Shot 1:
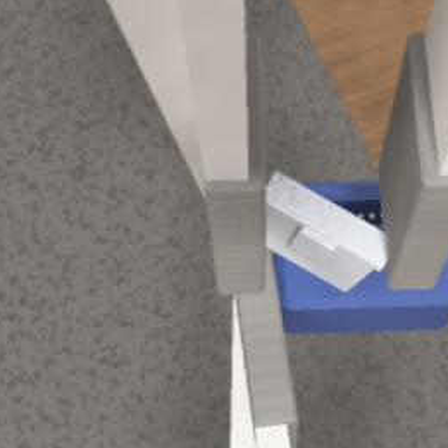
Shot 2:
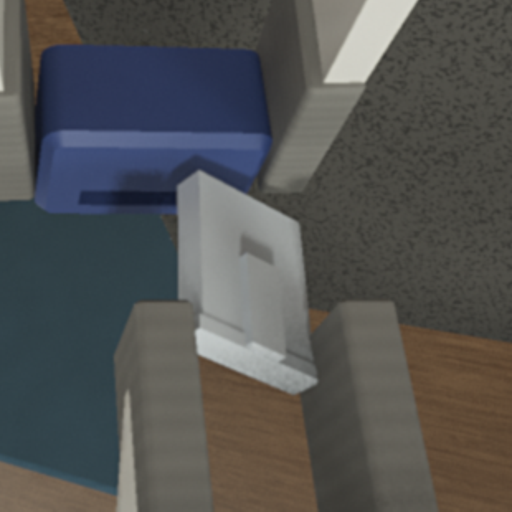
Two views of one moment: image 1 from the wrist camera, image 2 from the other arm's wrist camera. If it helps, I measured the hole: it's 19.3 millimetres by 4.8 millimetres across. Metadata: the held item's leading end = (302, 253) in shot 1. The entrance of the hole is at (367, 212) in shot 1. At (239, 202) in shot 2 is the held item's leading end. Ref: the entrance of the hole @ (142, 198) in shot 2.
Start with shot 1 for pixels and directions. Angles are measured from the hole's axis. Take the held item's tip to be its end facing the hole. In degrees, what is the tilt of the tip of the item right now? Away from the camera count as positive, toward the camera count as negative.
+8°
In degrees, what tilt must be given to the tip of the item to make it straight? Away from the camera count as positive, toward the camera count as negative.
-8°
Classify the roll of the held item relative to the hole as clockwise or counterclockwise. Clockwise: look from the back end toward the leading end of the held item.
clockwise
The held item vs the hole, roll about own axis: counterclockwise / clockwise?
clockwise
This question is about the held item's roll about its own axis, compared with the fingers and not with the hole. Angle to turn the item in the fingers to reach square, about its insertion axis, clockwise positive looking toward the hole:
-31°
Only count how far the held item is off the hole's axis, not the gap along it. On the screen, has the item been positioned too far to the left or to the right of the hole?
It has been positioned too far to the left.
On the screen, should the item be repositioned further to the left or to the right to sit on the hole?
It should be repositioned further to the right.
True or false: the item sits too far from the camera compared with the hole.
False
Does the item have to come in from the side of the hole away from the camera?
No
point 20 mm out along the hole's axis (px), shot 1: (378, 163)
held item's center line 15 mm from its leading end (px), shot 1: (317, 234)
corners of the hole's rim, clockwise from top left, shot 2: (80, 190), (208, 191), (202, 206), (77, 205)
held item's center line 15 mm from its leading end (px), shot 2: (244, 294)
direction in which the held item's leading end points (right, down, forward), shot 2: [0.05, -0.75, 0.66]
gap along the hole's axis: 5 mm
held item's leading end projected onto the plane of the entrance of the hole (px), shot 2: (234, 169)
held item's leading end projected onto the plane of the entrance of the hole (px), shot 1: (301, 264)
